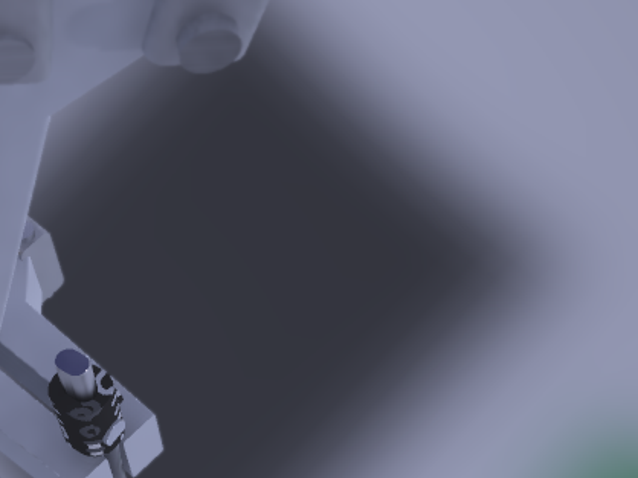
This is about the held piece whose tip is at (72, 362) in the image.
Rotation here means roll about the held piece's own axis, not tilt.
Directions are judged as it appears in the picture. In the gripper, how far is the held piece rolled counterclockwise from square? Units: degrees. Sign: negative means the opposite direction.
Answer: 8
